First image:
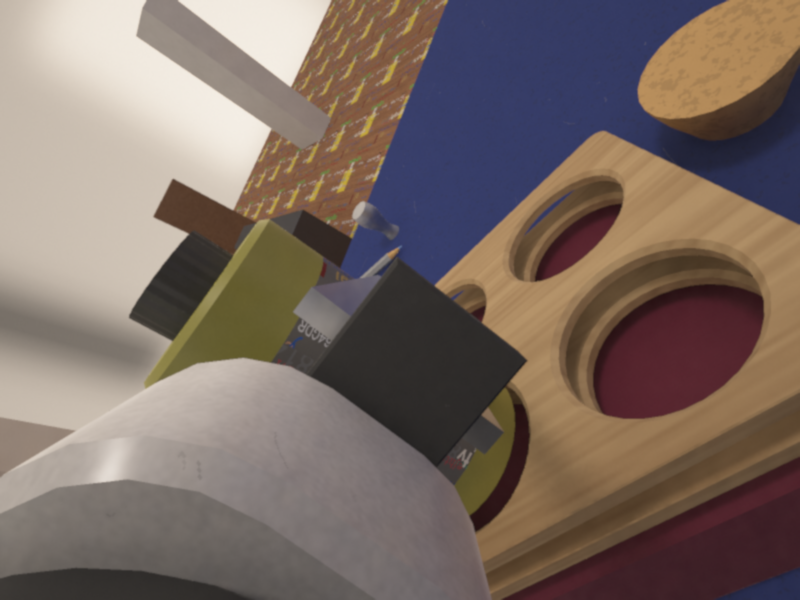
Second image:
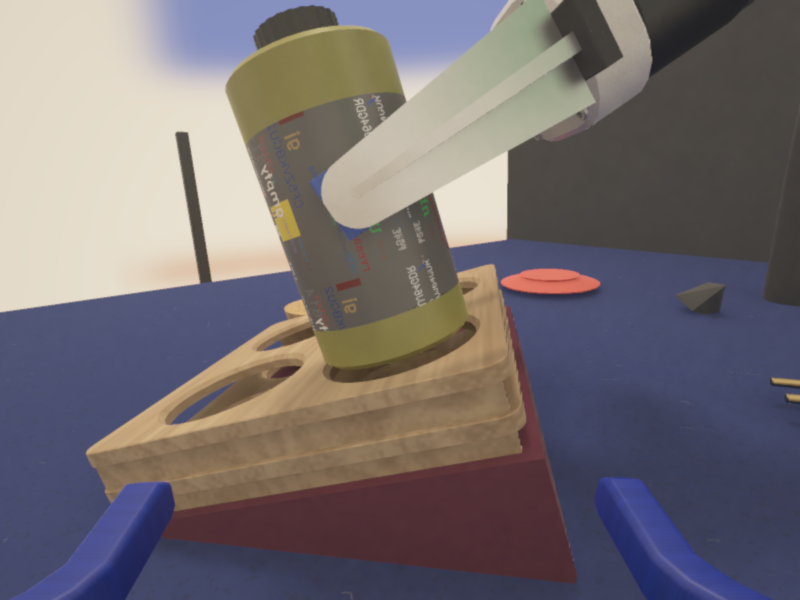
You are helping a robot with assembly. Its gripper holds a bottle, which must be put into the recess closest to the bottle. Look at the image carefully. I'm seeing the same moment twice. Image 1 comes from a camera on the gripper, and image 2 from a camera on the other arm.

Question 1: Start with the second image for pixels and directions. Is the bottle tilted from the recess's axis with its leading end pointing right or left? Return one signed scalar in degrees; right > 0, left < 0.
-0.1
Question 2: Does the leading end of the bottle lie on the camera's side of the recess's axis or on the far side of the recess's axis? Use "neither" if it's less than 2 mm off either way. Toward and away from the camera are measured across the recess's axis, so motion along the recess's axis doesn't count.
neither
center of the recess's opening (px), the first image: [461, 449]
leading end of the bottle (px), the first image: [456, 445]
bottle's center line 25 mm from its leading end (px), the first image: [404, 415]
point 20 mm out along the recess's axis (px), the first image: [420, 426]
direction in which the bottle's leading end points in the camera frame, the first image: [0.76, 0.54, 0.36]
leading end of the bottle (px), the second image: [397, 337]
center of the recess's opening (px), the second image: [400, 343]
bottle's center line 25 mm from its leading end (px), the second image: [376, 275]
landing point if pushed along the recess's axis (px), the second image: [399, 343]
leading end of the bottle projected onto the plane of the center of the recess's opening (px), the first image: [461, 448]
